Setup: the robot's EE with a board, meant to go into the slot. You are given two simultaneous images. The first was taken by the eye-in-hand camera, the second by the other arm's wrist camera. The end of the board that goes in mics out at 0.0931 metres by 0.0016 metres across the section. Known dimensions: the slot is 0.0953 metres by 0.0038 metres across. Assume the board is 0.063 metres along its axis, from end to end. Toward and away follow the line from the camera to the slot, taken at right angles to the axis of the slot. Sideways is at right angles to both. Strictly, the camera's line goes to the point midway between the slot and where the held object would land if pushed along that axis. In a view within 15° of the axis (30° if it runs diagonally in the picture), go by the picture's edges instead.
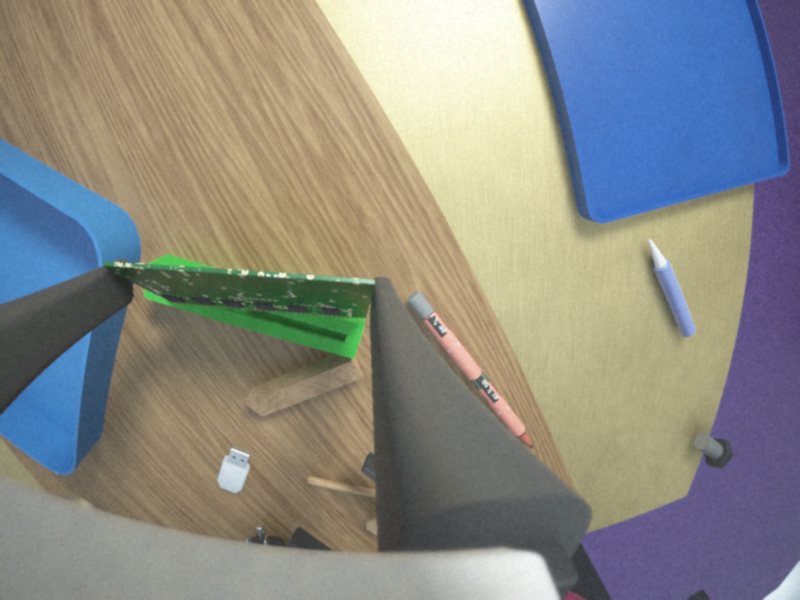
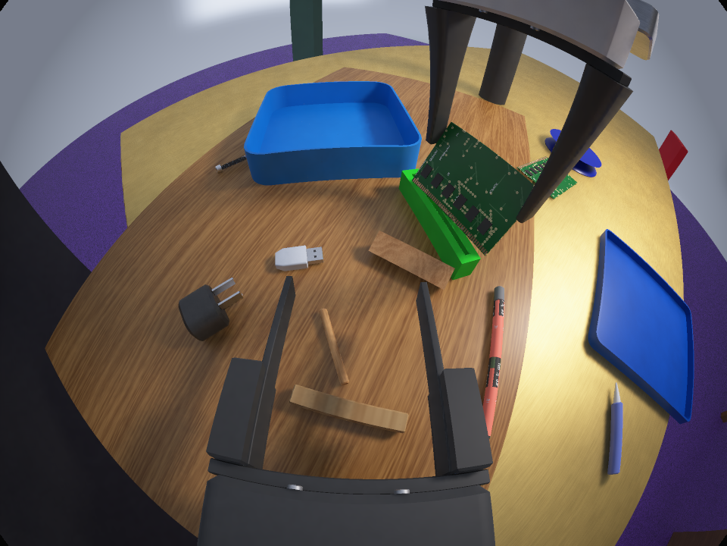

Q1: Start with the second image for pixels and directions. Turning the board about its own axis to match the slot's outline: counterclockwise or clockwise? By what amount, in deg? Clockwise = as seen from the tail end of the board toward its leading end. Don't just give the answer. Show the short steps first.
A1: Across its leading end, its midline runs from [413, 182] to [483, 253]
Matched to the slot, that would run from [420, 184] to [477, 253]
So it's rolled about 12° counterclockwise
Final answer: 12° clockwise
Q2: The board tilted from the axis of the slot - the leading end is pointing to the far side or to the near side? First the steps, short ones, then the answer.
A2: If it were straight, the board would be seen about 49° from end-on
It's seen about 75° from end-on
Its tail end leans 75 - 49 = 26° to the far side, so its leading end points to the near side
Final answer: near side
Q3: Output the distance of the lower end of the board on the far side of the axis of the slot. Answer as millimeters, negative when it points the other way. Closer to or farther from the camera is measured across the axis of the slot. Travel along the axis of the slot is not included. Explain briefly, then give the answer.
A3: The second image: leading end at [446, 214], slot at [438, 208]
The first image: leading end at [264, 309], slot at [246, 310]
Let g be the gap along the axis, d the offset away from the second image's camera, and s the offset to the right in the second image
s ≈ 7.8 mm
In the second image it looks -2.1 mm out along the axis: 0.76 g + 0.65 d - 0.01 s = -2.1
In the first image it looks 5.9 mm across the axis (right is positive): -0.96 d + 0.29 s = 5.9
Solving: g = 0.6 mm, d = -3.8 mm
Final answer: -3.8
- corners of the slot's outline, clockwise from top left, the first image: [157, 280], [346, 334], [344, 341], [156, 287]
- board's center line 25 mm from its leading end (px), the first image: [251, 297]
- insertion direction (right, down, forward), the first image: [-0.09, -0.31, 0.95]
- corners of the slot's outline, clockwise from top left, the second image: [411, 173], [415, 173], [469, 253], [465, 254]
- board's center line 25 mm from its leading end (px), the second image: [464, 190]
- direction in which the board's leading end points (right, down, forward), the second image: [-0.47, 0.67, 0.58]
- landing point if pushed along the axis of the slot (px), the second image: [446, 214]
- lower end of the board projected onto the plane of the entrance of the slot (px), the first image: [264, 309]
